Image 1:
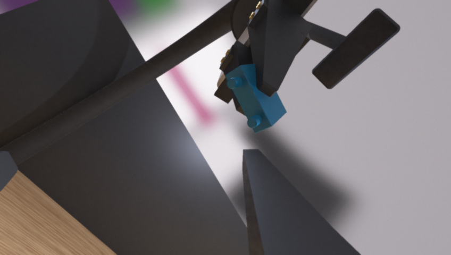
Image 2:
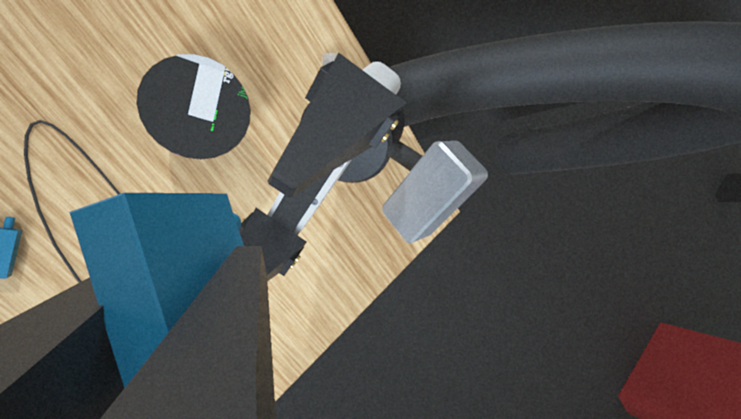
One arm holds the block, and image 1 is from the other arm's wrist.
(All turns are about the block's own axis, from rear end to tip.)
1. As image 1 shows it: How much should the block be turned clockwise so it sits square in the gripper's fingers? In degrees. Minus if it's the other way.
-17

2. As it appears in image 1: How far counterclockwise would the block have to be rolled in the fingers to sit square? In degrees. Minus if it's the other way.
17

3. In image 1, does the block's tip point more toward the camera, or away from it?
Toward
